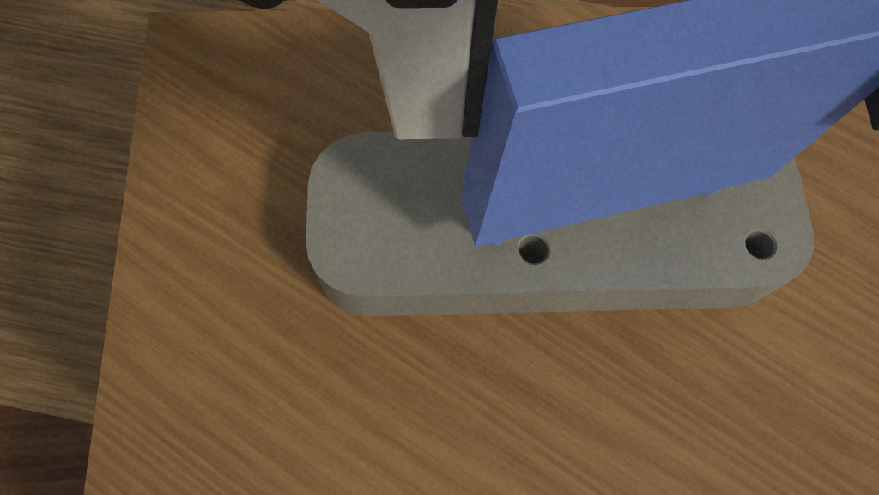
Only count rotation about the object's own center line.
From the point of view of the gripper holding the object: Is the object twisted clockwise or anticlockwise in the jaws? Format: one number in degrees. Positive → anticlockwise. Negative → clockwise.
12.9
